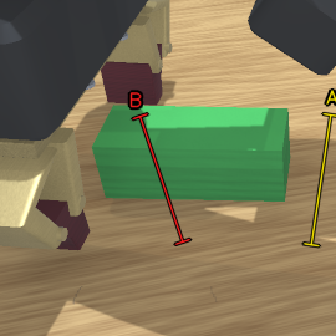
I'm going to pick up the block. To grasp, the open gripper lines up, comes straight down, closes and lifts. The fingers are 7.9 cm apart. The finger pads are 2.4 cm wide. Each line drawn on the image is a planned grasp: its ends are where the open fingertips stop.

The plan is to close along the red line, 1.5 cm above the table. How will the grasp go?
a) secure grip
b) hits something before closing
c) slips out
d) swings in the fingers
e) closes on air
a
